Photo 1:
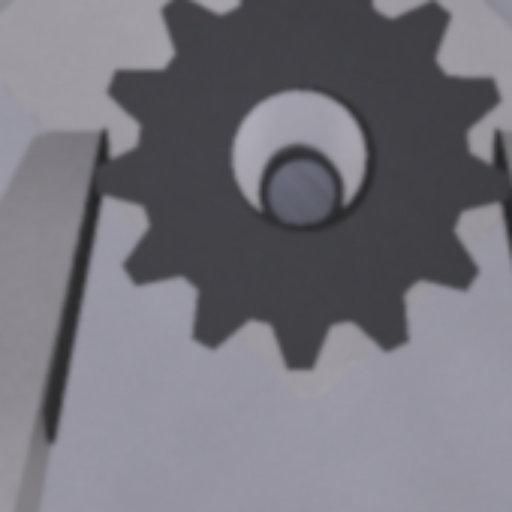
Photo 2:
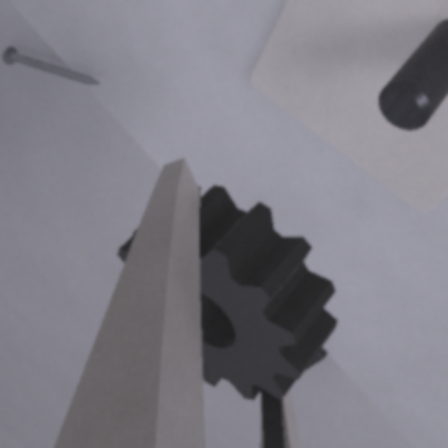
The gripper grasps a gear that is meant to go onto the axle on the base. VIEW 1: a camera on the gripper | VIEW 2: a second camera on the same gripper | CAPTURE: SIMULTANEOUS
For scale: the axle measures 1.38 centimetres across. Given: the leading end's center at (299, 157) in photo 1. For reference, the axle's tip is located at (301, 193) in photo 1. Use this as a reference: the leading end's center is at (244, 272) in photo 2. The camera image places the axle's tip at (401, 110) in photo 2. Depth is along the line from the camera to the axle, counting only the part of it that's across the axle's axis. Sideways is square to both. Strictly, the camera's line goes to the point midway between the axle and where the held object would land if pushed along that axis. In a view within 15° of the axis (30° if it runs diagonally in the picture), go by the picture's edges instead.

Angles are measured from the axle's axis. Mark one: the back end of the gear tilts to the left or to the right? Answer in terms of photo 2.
left
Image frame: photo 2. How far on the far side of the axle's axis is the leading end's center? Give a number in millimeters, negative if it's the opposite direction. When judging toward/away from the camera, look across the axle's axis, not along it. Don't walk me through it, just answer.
+7
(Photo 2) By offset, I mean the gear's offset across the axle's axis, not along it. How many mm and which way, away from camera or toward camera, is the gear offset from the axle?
7 mm away from the camera.
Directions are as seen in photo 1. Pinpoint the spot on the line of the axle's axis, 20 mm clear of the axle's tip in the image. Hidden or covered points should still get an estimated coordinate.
(304, 202)
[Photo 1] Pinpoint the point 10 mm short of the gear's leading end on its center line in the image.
(302, 158)
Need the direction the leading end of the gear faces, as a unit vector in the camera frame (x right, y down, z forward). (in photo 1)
[-0.03, 0.08, 1.00]
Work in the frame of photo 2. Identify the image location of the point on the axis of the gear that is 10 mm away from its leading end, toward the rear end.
(216, 304)
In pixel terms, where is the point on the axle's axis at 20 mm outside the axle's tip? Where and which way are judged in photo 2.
(365, 155)
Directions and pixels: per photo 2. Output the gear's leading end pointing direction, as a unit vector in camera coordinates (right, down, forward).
[0.56, -0.58, 0.60]
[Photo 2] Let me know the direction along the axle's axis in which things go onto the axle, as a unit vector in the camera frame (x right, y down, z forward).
[0.54, -0.59, 0.60]
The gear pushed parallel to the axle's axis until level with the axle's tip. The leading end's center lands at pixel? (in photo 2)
(373, 116)
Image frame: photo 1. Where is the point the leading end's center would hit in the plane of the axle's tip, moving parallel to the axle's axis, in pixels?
(293, 143)
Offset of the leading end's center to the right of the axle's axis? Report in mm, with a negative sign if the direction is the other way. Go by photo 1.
-1
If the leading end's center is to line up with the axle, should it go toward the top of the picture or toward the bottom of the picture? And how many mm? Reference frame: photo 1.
8 mm down
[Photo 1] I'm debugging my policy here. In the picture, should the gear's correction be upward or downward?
Downward
